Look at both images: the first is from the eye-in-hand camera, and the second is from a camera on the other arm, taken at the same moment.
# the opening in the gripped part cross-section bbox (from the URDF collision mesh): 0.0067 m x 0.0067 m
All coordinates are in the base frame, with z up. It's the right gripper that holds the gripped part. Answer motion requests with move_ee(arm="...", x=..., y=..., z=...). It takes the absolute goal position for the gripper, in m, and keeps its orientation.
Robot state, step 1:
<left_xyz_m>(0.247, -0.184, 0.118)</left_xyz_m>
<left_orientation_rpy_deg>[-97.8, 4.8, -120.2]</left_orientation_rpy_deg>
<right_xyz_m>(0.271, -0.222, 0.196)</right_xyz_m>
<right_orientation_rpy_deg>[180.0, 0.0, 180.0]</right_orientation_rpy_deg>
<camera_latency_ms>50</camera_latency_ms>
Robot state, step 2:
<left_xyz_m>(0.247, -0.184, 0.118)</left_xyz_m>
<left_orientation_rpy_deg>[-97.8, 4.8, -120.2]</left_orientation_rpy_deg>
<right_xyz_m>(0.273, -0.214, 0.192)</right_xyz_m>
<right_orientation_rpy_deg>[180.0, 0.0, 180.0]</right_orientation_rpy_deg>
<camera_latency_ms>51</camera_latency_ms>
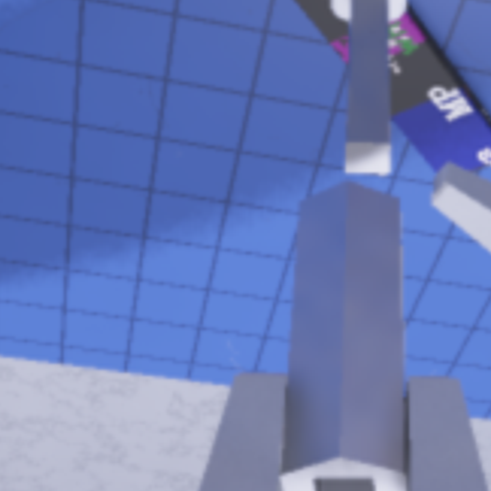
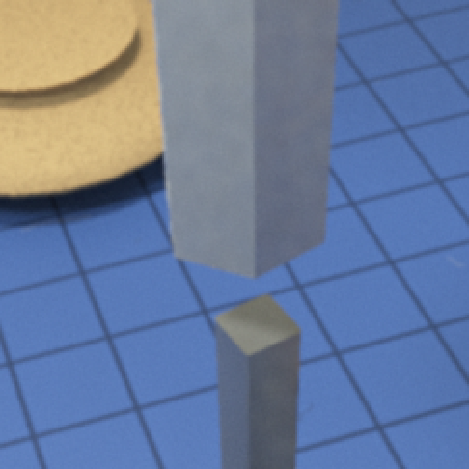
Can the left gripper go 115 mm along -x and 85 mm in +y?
move_ee(arm="left", x=0.132, y=-0.099, z=0.118)

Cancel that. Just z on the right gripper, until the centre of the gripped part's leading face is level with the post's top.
move_ee(arm="right", x=0.273, y=-0.214, z=0.181)

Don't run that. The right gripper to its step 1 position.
move_ee(arm="right", x=0.271, y=-0.222, z=0.196)
